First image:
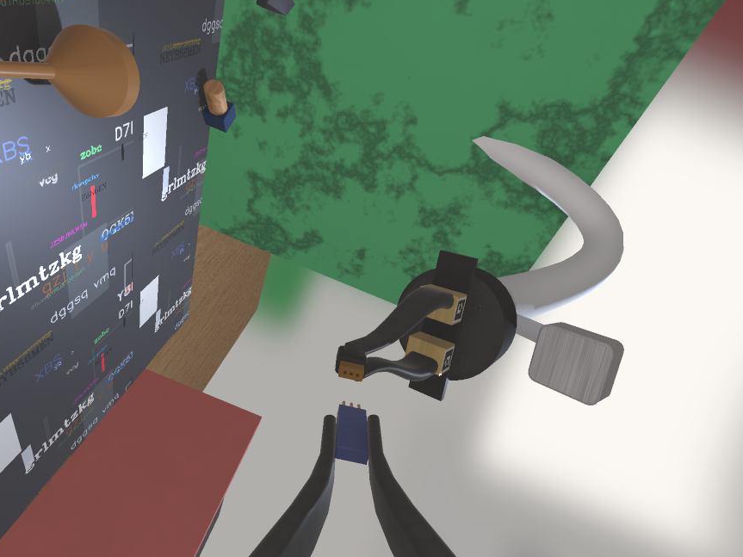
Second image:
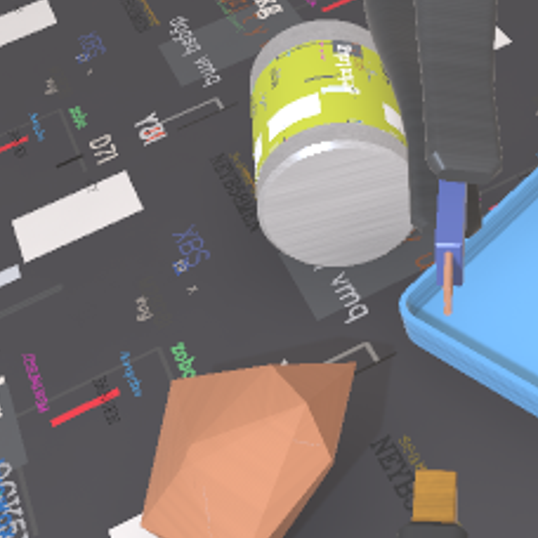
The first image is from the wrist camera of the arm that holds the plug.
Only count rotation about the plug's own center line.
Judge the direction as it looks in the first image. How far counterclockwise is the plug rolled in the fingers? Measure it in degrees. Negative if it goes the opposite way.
-13

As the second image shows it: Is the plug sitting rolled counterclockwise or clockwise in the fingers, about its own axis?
Counterclockwise

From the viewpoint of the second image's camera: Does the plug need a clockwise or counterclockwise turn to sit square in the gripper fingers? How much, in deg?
Clockwise, 13 degrees
